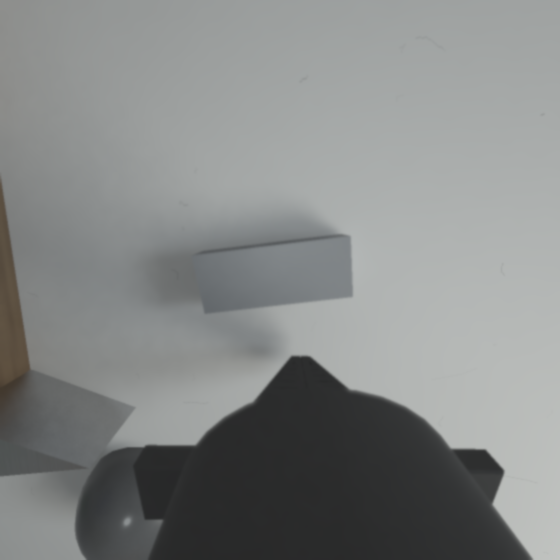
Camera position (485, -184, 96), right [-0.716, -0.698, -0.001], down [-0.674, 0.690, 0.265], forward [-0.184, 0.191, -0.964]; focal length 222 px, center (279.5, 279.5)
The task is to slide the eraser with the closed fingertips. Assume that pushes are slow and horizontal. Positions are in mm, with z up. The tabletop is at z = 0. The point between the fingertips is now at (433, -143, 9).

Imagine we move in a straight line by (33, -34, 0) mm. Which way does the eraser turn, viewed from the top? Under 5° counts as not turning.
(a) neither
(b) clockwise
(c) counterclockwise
c
